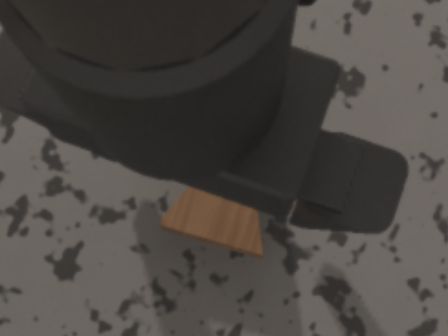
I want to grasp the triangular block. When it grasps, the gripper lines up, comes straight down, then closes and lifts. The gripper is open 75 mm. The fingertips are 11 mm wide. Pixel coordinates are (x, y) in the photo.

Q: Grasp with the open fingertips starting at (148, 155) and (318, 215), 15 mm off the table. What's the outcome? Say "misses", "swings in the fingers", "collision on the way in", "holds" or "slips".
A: holds
